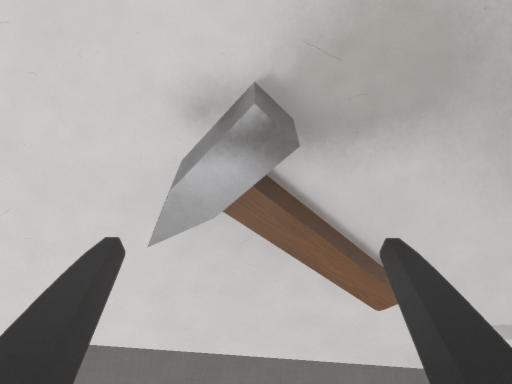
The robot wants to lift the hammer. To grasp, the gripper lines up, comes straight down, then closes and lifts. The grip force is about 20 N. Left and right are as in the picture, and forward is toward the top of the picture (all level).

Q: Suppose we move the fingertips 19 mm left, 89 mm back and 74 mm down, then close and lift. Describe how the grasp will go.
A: A finger hits the hammer on the way in.
